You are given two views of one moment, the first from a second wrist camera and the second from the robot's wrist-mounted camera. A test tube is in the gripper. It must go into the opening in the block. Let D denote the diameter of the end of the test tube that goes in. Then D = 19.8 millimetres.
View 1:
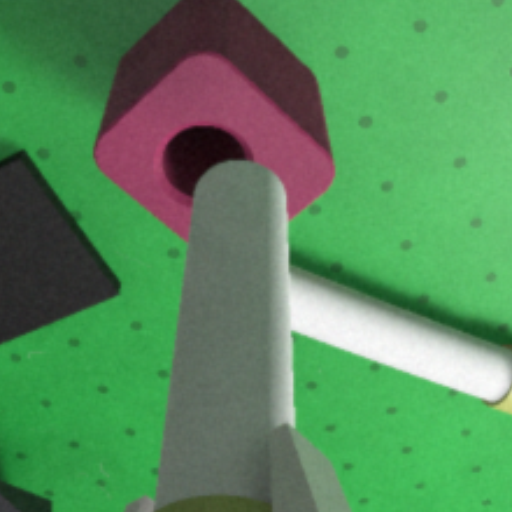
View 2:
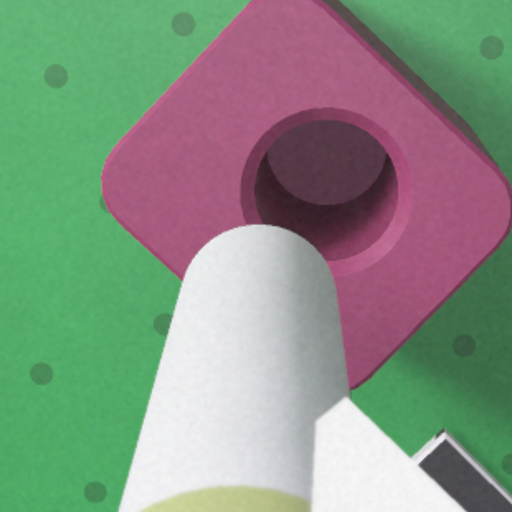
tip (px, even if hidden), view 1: (240, 198)
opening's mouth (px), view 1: (203, 166)
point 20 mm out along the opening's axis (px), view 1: (201, 210)
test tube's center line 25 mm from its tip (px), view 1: (237, 265)
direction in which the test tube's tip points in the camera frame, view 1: [0.03, -0.43, 0.90]
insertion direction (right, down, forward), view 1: [0.00, -0.44, 0.90]
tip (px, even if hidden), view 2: (258, 299)
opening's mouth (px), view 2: (326, 193)
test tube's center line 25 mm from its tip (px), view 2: (254, 357)
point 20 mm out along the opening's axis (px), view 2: (326, 220)
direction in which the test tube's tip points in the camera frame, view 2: [-0.04, -0.16, 0.99]
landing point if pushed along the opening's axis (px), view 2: (267, 251)
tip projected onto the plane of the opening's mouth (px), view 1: (239, 137)
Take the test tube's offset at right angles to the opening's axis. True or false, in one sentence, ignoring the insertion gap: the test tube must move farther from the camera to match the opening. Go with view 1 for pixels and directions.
True, it must move farther from the camera.
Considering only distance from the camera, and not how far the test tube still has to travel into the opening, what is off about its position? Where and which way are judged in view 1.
It is too close to the camera
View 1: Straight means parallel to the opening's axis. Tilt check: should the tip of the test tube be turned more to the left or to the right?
left
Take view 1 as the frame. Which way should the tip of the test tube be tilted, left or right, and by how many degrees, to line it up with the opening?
Left, 2 degrees
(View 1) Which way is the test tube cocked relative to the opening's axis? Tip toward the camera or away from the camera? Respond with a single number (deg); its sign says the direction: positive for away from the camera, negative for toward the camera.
0
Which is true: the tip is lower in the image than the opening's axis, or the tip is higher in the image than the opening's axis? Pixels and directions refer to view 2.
lower
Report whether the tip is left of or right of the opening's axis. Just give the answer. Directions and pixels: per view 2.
left
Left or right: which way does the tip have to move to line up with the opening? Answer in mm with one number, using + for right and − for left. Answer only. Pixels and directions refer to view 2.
8.6
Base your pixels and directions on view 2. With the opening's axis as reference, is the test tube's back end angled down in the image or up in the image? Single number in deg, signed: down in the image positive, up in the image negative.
0
